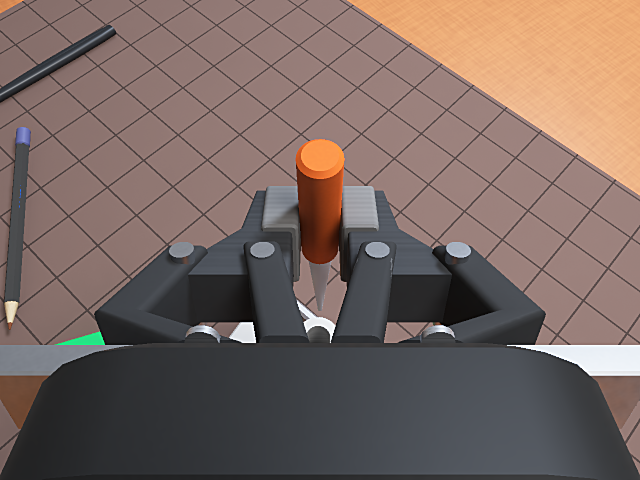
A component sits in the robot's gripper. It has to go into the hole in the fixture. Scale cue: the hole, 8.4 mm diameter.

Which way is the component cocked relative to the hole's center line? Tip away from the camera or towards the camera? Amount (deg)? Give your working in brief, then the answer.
Tip at (319, 309)
50 mm back along its center line: (319, 230)
If it were straight, that would be at (328, 232)
The difference has a component of 0.9 px away from the camera
At about 3.9 px/mm, that's 0.9 / 3.9 = 0.2 mm
Its tail end leans asin(0.2 / 50) = 0° that way
=> 0°
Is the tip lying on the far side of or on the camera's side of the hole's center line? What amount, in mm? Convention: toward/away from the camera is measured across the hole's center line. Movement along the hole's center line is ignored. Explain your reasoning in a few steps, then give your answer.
Tip at (319, 309), hole at (318, 337)
Gap along the axis ≈ 20.1 mm
Pushed straight in, it lands at (317, 329)
Its miss has a component of 7.8 px away from the camera
Scale that way ≈ 2.88 px/mm
Offset = 7.8 / 2.88 = 2.7 mm
=> Far side, 2.7 mm
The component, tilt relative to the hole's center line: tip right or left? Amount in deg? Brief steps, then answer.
Tip at (319, 309)
50 mm back along its center line: (319, 230)
If it were straight, that would be at (328, 232)
The difference has a component of 8.2 px left
At about 4.42 px/mm, that's 8.2 / 4.42 = 1.9 mm
Its tail end leans asin(1.9 / 50) = 2° that way, so its tip points right
=> Right, 2°
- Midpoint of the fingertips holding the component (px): (319, 213)
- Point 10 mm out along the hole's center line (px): (319, 328)
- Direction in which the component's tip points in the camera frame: [0.00, 0.47, 0.89]
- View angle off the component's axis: 21°
